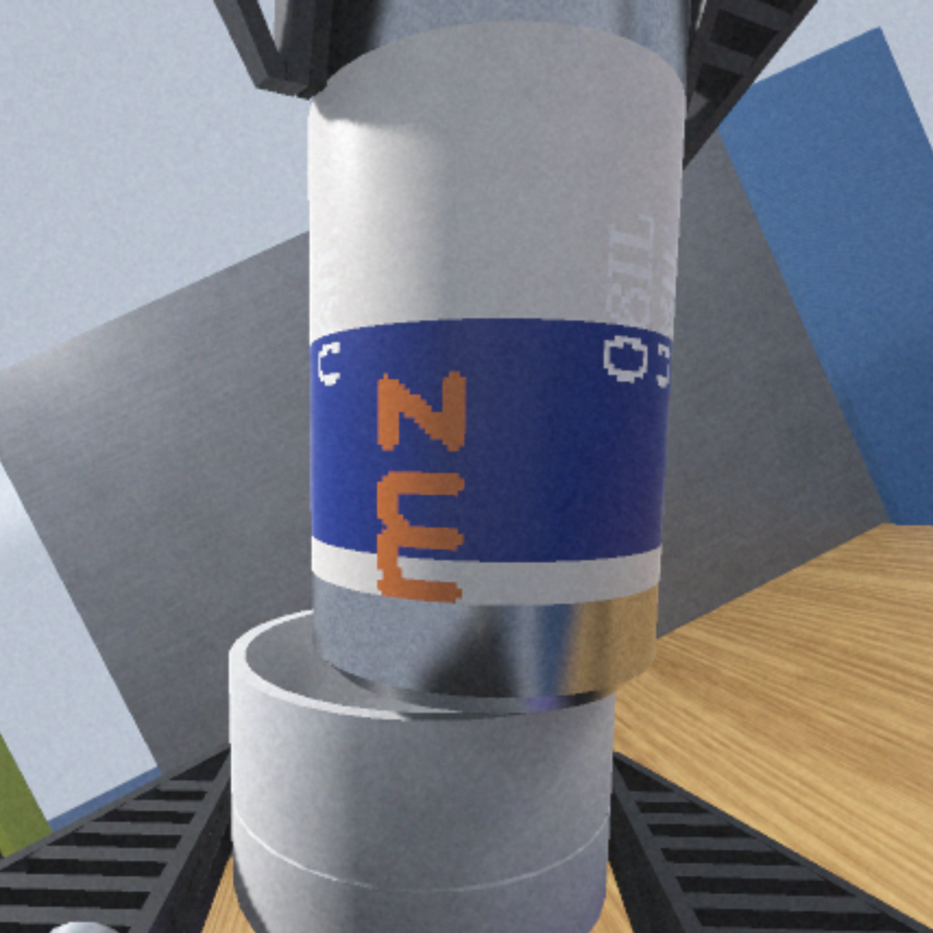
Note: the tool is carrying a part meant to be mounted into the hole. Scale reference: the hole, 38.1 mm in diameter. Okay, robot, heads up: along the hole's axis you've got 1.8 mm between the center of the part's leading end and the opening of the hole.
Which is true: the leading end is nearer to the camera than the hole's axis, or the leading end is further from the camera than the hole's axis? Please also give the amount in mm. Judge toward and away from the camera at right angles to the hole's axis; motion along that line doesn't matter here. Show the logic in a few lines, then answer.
Leading end at (478, 656), hole at (421, 644)
Gap along the axis ≈ 1.8 mm
Pushed straight in, it lands at (478, 674)
Its miss has a component of 28.1 px nearer to the camera
Scale that way ≈ 3.06 px/mm
Offset = 28.1 / 3.06 = 9.2 mm
Answer: nearer, 9.2 mm
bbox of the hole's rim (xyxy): [246, 603, 598, 712]
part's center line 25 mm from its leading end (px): (484, 391)
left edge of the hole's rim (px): (252, 639)
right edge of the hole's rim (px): (596, 649)
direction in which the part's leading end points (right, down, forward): [-0.01, 0.99, 0.12]
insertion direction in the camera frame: [-0.01, 0.99, 0.12]
